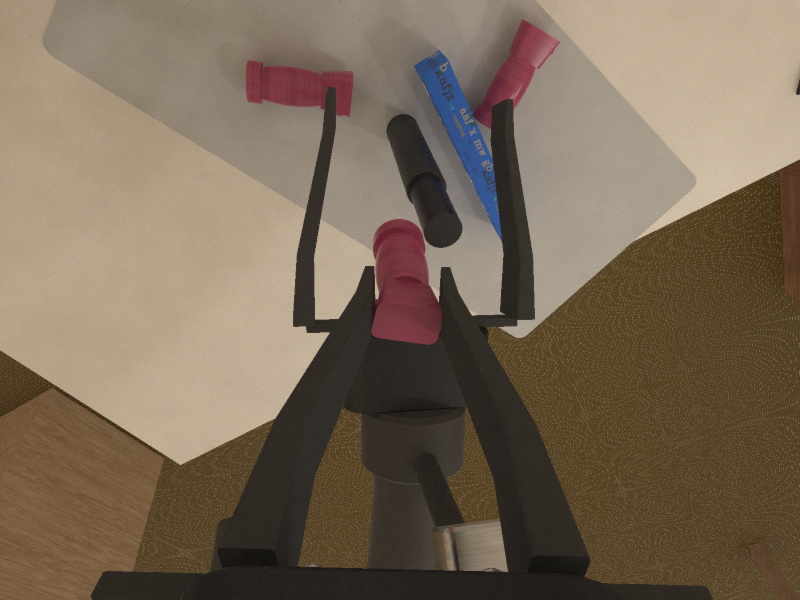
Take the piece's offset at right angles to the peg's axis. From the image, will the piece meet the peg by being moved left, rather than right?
No
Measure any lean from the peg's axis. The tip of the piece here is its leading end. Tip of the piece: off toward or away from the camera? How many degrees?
Away, 3.2°
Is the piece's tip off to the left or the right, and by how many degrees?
The right, 3.4°
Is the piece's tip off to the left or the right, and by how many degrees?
The right, 3.4°
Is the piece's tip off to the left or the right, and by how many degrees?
The right, 3.4°
